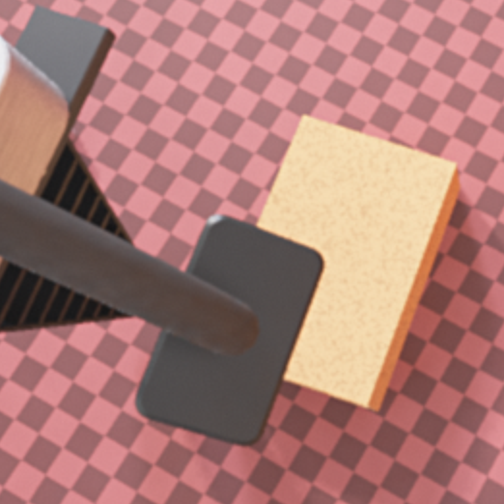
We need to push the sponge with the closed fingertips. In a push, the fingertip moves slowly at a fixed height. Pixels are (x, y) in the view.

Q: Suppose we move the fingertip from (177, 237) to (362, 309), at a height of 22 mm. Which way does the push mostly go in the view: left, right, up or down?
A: right

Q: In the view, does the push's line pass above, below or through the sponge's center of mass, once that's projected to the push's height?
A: Below it

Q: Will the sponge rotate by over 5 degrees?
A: Yes.
